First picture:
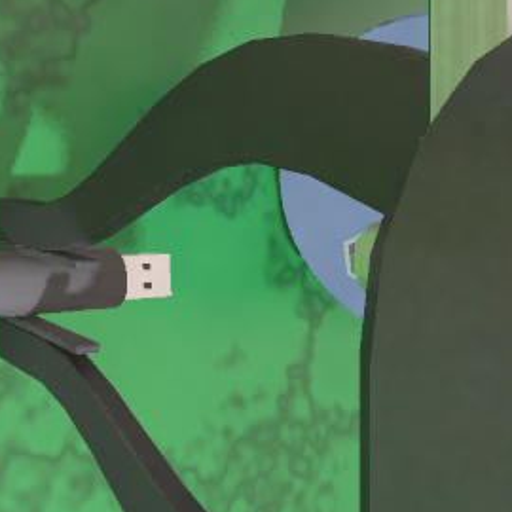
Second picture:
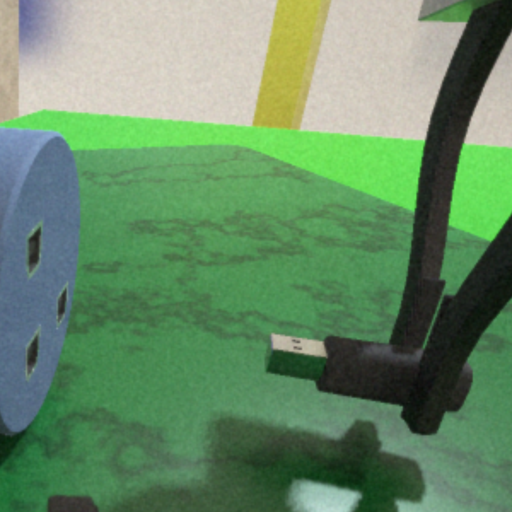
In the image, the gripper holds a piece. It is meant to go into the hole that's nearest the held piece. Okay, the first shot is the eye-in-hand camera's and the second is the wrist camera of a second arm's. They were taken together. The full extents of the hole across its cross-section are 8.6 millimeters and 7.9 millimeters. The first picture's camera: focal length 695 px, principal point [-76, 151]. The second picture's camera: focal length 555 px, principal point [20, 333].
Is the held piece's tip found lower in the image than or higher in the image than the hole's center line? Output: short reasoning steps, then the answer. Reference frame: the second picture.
Tip at [267, 353], hole at [61, 305]
Gap along the axis ≈ 51.9 mm
Pushed straight in, it lands at [61, 320]
Its miss has a component of 14.4 px down in the image
Scale that way ≈ 3.76 px/mm
Offset = 14.4 / 3.76 = 3.8 mm
Final answer: Lower

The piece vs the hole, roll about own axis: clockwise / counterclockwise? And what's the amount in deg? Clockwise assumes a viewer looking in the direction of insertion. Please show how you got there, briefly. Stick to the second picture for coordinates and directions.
Across its tip, its midline runs from [264, 366] to [271, 340]
Matched to the hole, that would run from [264, 366] to [271, 341]
So it's rolled about 2° clockwise
Final answer: 2° clockwise

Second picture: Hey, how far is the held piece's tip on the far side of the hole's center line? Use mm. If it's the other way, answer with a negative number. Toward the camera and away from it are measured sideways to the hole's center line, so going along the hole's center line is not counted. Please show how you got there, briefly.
The second picture: tip at [267, 353], hole at [61, 305]
The first picture: tip at [158, 273], hole at [366, 258]
Let g be the gap along the axis, d the offset away from the second picture's camera, and s the offset downward in the second picture
s ≈ 3.8 mm
In the second picture it looks 51.2 mm out along the axis: 0.98 g + 0.21 d = 51.2
In the first picture it looks -0.3 mm across the axis (down is positive): 0.83 d - 0.55 s = -0.3
Solving: g = 51.8 mm, d = 2.2 mm
Final answer: +2.2

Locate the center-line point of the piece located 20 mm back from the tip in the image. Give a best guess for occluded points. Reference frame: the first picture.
[71, 278]

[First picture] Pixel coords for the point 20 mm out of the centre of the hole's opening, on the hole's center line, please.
[297, 264]

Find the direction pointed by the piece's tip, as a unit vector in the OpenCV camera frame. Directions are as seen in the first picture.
[0.94, 0.01, 0.35]

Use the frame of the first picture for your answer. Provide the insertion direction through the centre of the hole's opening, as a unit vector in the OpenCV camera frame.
[0.94, 0.00, 0.35]

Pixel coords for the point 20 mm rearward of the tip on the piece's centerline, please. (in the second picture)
[359, 369]

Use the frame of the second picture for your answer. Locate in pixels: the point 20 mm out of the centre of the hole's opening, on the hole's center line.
[138, 317]

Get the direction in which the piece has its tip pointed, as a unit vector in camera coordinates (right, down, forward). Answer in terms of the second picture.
[-0.94, -0.17, 0.28]

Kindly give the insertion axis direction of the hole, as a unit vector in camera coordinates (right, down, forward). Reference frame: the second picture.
[-0.95, -0.16, 0.27]

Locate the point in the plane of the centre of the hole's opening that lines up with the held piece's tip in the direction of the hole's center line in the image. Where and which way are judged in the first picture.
[347, 259]

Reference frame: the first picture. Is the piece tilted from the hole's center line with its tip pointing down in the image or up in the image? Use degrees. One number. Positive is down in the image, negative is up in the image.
+1
